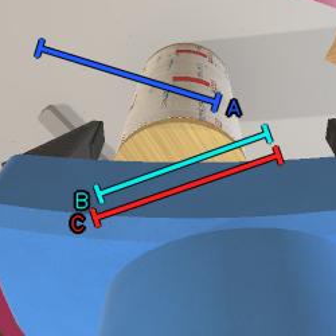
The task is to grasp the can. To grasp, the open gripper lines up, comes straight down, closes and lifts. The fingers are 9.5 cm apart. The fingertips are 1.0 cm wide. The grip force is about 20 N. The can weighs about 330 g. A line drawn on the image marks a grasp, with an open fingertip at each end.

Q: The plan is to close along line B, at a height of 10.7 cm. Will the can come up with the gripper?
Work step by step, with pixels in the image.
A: Open fingertips: (98, 194) and (267, 133)
Way in: clear.
The fingers overlap it by 1.5 cm from their tips.
Width at the pads: 6.5 cm
Once gripped, the pads press on it head-on.
Weight: about 330 g
Center of mass: (182, 123), 0.1 cm horizontally from the middle of where it's gripped
The pads can hold that.
Answer: Yes.
